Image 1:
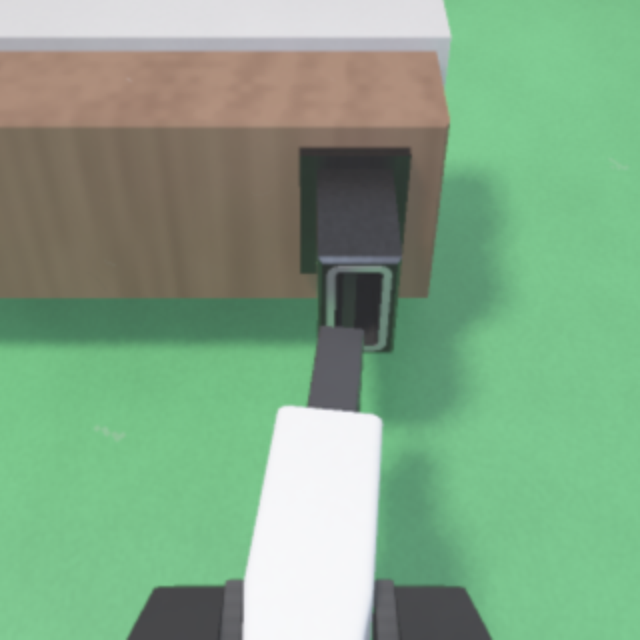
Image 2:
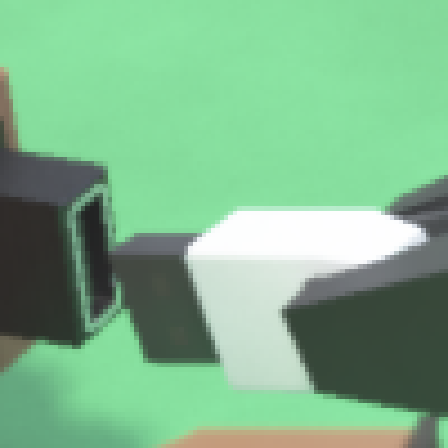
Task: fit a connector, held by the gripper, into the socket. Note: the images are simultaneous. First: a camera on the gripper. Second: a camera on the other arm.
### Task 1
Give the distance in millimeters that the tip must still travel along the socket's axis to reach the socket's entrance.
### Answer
5.8 mm
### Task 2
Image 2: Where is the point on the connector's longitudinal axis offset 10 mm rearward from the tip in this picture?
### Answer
(218, 299)
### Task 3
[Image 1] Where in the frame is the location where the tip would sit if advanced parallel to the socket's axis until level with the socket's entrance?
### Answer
(338, 324)
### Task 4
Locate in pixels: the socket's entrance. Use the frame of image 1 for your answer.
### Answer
(357, 310)
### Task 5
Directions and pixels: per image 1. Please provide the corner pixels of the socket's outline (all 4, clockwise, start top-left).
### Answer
(335, 271), (383, 271), (378, 345), (333, 345)
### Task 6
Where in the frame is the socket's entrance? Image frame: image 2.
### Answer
(95, 257)
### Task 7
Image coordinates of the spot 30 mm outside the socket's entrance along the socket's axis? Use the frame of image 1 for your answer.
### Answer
(374, 628)
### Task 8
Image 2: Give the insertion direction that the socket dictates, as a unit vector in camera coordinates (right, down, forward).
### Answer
[-0.93, -0.13, 0.34]
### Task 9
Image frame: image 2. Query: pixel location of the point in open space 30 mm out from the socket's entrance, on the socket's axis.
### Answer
(370, 305)
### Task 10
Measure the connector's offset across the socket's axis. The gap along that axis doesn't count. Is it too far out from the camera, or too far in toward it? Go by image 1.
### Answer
Too far out from the camera, 2.3 mm.
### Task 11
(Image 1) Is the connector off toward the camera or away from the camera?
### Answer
away from the camera
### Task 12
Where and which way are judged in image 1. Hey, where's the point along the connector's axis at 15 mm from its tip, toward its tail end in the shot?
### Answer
(325, 498)
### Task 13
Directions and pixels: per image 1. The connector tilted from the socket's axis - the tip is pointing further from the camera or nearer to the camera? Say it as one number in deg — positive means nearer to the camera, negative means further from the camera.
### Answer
-13
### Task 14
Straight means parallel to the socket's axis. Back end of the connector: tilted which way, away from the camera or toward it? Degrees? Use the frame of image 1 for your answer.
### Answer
Toward the camera, 13°
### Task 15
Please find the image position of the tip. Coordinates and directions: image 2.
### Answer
(139, 298)
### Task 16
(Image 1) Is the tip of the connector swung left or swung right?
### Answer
It's swung right.
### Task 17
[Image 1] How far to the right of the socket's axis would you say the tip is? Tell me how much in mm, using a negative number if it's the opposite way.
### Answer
-2.1
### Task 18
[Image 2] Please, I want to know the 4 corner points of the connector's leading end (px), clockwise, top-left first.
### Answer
(105, 253), (135, 231), (173, 342), (144, 364)
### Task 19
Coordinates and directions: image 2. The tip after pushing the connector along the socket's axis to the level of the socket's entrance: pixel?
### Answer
(88, 289)
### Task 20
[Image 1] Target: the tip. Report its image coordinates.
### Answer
(340, 372)
